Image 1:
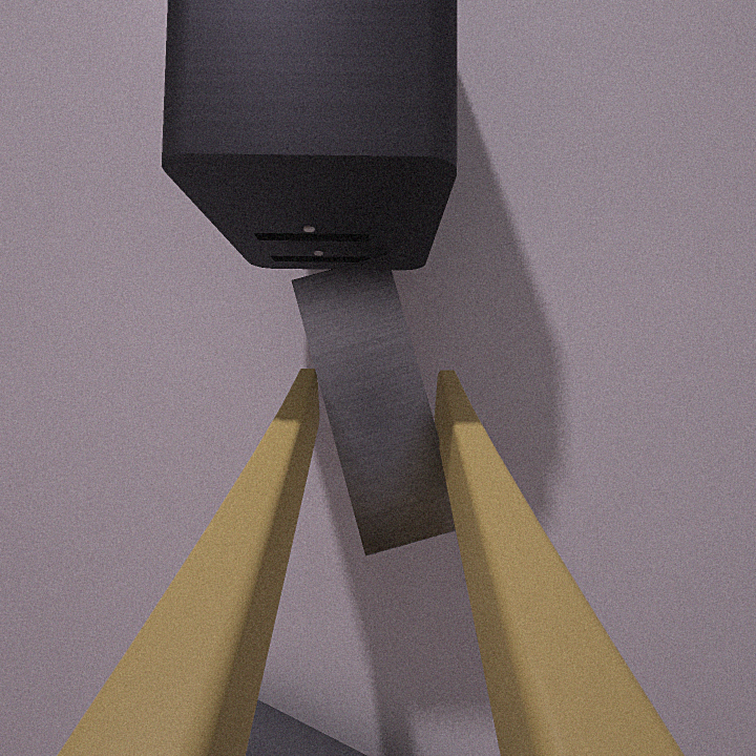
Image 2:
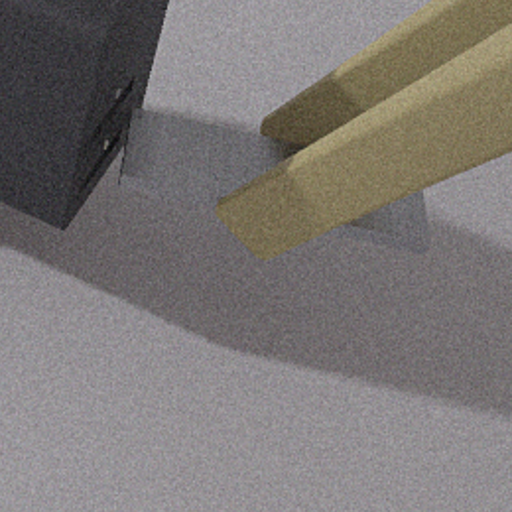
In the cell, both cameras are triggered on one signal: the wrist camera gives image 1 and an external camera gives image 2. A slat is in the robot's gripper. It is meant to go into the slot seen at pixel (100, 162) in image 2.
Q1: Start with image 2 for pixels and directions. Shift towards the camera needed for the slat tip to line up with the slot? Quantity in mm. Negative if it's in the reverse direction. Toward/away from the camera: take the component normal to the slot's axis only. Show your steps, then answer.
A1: Image 2: leading end at [125, 145], slot at [100, 162]
Image 1: leading end at [339, 269], slot at [321, 259]
Let g be the gap along the axis, d the offset away from image 2's camera, and s the offset downward in image 2
s ≈ -5.3 mm
In image 2 it looks 3.4 mm out along the axis: 0.98 g + 0.19 d = 3.4
In image 1 it looks 4.2 mm across the axis (right is positive): 0.83 d - 0.56 s = 4.2
Solving: g = 3.2 mm, d = 1.5 mm
=> 1.5
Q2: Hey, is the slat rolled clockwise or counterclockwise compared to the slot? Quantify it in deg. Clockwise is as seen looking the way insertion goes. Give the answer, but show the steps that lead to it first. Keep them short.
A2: Across its leading end, its midline runs from [123, 151] to [126, 139]
Matched to the slot, that would run from [123, 151] to [126, 139]
So it's rolled about 0°
=> 0°
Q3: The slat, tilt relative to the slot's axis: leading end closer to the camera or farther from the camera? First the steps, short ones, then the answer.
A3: If it were straight, the slat would be seen about 80° from end-on
It's seen about 92° from end-on
Its tail end leans 92 - 80 = 12° farther from the camera, so its leading end points closer to the camera
=> Closer
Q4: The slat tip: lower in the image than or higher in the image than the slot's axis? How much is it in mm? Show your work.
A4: Leading end at [125, 145], slot at [100, 162]
Gap along the axis ≈ 3.2 mm
Pushed straight in, it lands at [111, 139]
Its miss has a component of 24.8 px up in the image
Scale that way ≈ 4.71 px/mm
Offset = 24.8 / 4.71 = 5.3 mm
=> Higher, 5.3 mm
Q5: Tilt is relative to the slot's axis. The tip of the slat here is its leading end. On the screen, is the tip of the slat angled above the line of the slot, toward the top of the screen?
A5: No
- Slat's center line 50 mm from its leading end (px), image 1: [398, 482]
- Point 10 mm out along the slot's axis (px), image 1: [320, 301]
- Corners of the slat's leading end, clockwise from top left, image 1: [291, 279], [386, 253], [386, 258], [293, 284]
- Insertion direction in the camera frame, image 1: [0.01, -1.00, 0.05]
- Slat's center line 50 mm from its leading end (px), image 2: [359, 197]
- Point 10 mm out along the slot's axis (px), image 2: [143, 180]
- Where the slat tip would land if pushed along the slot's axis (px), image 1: [339, 255]
